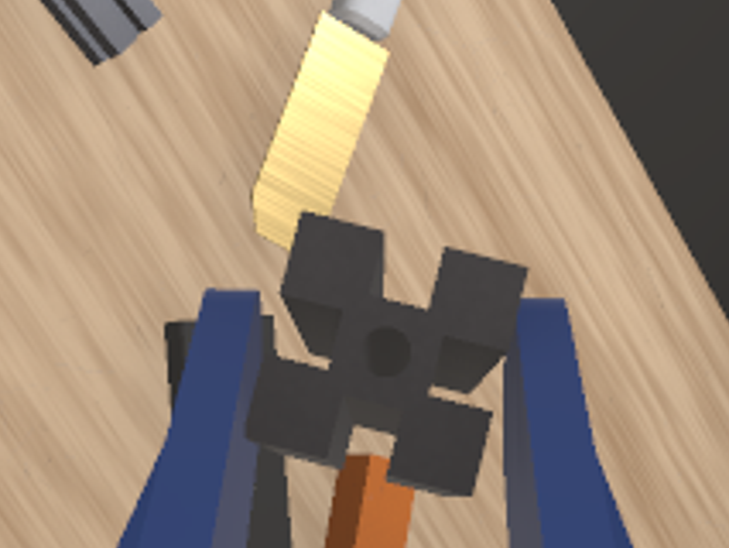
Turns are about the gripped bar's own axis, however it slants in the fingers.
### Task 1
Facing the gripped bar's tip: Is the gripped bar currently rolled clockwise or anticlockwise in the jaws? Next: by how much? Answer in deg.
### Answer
Anticlockwise, 13 deg

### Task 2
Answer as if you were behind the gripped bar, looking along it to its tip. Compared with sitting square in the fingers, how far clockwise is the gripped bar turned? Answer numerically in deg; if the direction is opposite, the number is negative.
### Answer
13
